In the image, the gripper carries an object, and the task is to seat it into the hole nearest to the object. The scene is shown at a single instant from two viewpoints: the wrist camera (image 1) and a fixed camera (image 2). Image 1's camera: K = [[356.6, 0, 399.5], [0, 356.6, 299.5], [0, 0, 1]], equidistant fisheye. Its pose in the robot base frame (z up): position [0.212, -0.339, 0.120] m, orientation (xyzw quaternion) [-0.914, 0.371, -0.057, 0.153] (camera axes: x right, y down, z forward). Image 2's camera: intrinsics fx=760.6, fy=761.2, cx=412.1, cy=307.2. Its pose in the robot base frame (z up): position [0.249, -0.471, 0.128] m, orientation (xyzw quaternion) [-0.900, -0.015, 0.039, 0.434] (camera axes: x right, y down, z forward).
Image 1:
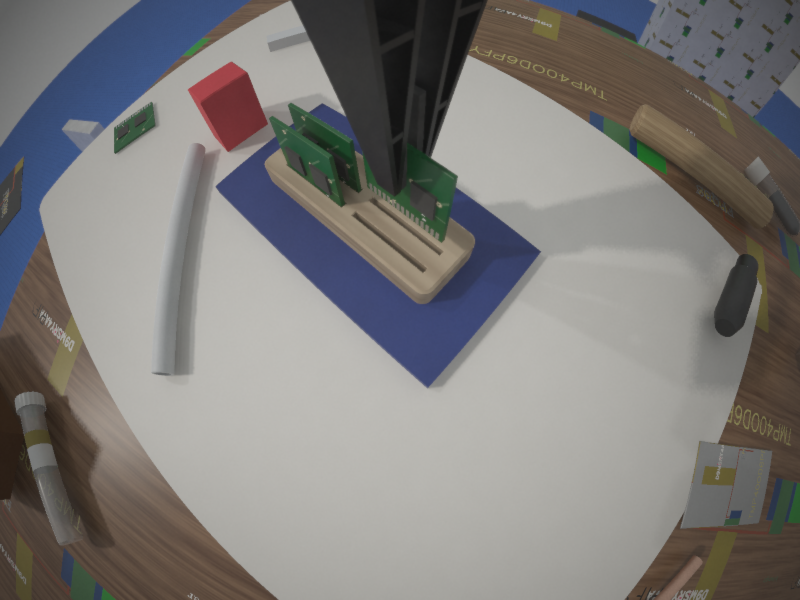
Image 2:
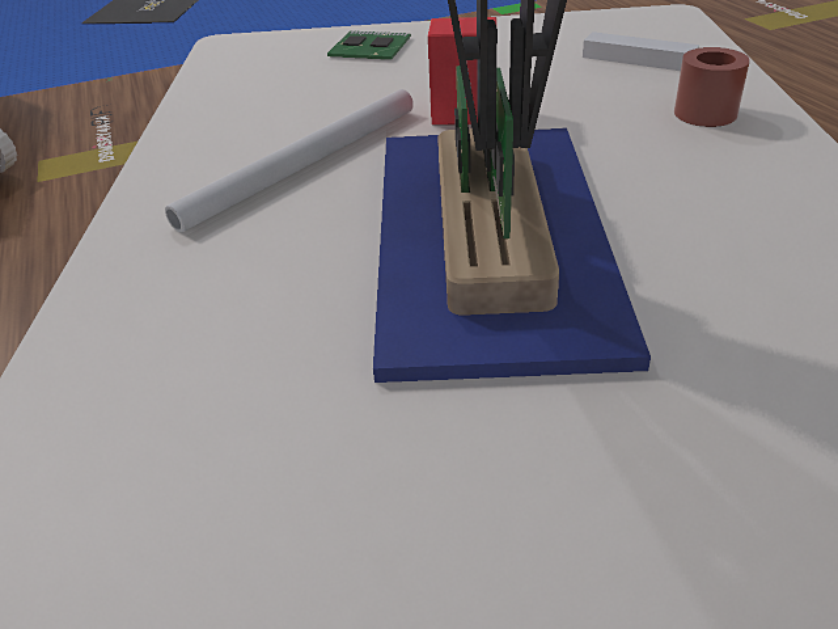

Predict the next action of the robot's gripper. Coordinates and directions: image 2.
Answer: It's lined up and straight, so guide it straight in.
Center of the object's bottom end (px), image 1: (404, 212)
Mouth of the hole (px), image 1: (404, 224)
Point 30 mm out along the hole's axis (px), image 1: (405, 167)
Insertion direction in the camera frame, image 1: [0.01, 0.32, 0.95]
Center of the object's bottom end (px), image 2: (501, 206)
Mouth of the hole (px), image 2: (500, 230)
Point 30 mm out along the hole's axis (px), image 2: (502, 127)
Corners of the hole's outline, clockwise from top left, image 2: (492, 200), (499, 199), (510, 264), (502, 264)
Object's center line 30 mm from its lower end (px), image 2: (503, 98)
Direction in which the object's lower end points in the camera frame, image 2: [0.05, 0.79, 0.62]
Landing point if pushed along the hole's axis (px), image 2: (500, 229)
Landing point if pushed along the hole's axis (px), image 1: (404, 224)
